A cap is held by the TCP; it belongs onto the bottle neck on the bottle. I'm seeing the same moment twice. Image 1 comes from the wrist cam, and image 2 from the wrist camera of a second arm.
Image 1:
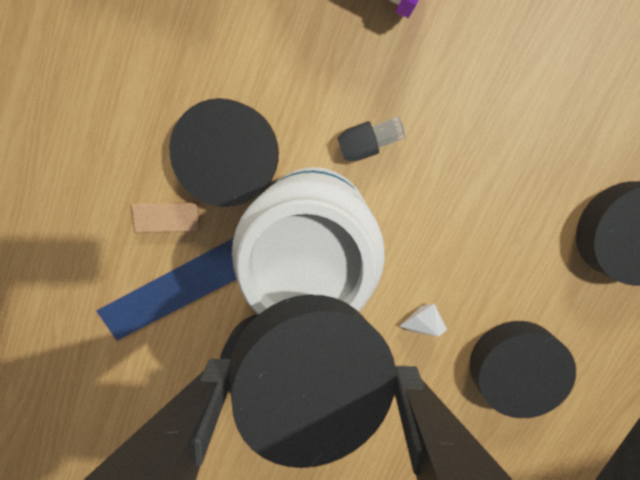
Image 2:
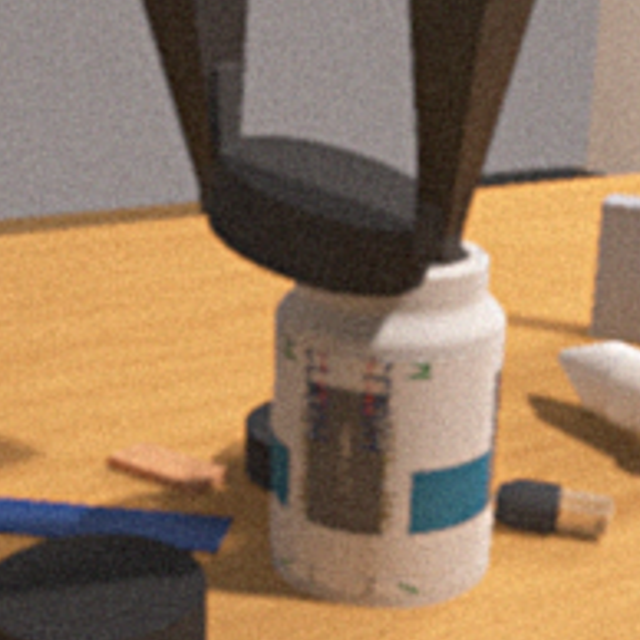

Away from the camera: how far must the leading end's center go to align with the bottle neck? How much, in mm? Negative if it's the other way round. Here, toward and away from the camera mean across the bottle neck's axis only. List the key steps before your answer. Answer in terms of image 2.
Image 2: leading end at [316, 244], bottle neck at [391, 250]
Image 1: leading end at [306, 366], bottle neck at [305, 270]
Let g be the gap along the axis, d the offset away from image 2's camera, and s the offset to the right in image 2
s ≈ -18.9 mm
In image 2 it looks 0.8 mm out along the axis: 0.97 g + 0.24 d + 0.01 s = 0.8
In image 1 it looks 34.0 mm out along the axis: 0.32 g - 0.68 d - 0.66 s = 34.0
Solving: g = 7.9 mm, d = -27.9 mm
So: +27.9
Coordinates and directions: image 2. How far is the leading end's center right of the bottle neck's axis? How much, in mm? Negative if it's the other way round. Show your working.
Leading end at [316, 244], bottle neck at [391, 250]
Gap along the axis ≈ 7.8 mm
Pushed straight on, it lands at [316, 275]
Its miss has a component of 74.9 px left
Scale that way ≈ 3.97 px/mm
Offset = 74.9 / 3.97 = 18.9 mm
So: -18.9
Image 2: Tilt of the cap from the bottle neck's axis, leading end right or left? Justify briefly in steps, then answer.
Leading end at [316, 244]
10 mm back along its center line: [328, 206]
If it were straight, that would be at [317, 203]
The difference has a component of 10.7 px right
At about 4.22 px/mm, that's 10.7 / 4.22 = 2.5 mm
Its back end leans asin(2.5 / 10) = 14° that way, so its leading end points left
So: Left
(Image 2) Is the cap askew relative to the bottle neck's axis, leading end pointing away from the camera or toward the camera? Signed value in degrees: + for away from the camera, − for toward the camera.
+7
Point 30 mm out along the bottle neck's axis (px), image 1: [300, 303]
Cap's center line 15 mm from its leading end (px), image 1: [316, 389]
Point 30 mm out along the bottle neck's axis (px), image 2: [396, 136]
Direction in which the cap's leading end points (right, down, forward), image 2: [-0.27, 0.87, 0.41]
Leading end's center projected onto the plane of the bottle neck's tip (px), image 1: [307, 355]
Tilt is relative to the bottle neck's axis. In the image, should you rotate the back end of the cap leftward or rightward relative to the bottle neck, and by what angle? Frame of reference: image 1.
Leftward, 16°
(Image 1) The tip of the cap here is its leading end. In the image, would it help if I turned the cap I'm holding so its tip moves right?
Yes
